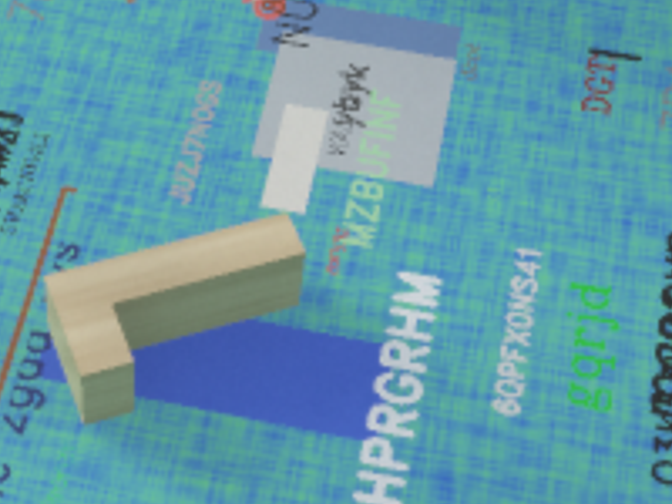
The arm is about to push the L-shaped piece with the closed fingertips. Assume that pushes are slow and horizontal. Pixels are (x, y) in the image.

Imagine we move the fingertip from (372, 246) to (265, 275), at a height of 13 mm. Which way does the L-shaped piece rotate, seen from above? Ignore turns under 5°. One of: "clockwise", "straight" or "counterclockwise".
straight
